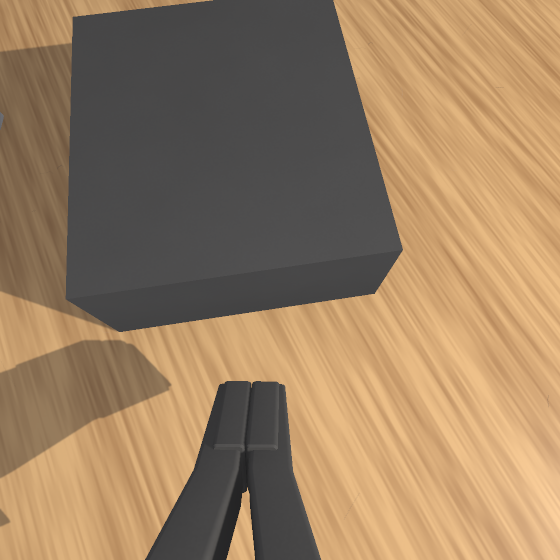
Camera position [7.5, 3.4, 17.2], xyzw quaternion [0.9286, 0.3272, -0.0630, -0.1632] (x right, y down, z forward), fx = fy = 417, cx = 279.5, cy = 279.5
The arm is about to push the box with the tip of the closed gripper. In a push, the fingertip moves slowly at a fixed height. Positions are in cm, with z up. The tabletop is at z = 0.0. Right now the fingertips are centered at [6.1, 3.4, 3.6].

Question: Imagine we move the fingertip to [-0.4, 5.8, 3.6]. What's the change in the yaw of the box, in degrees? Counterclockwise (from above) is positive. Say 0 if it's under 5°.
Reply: -14

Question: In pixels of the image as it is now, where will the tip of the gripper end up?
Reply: [158, 232]
